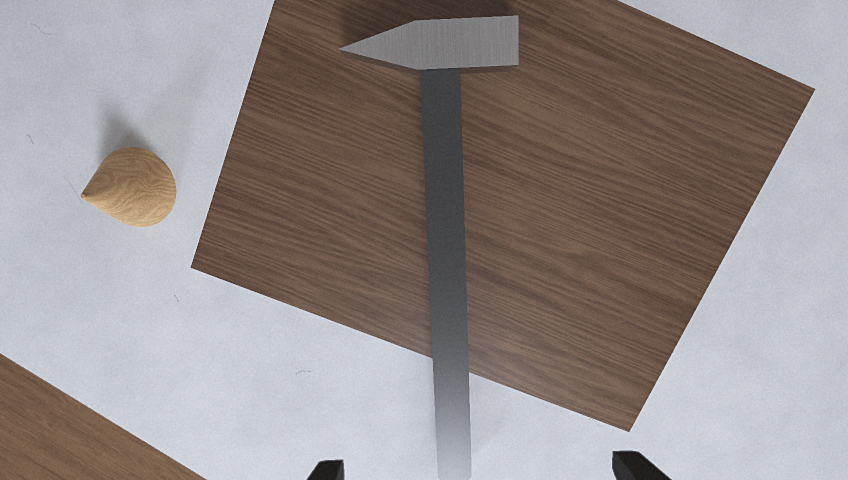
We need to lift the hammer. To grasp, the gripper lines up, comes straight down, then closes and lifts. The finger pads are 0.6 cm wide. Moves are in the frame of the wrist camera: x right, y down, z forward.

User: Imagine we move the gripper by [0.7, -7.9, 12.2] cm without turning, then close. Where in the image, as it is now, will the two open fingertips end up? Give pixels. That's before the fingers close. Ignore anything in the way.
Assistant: [400, 190] and [529, 185]

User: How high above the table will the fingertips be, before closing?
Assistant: 2.3 cm

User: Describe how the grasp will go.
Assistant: The fingers miss it, and close on air.
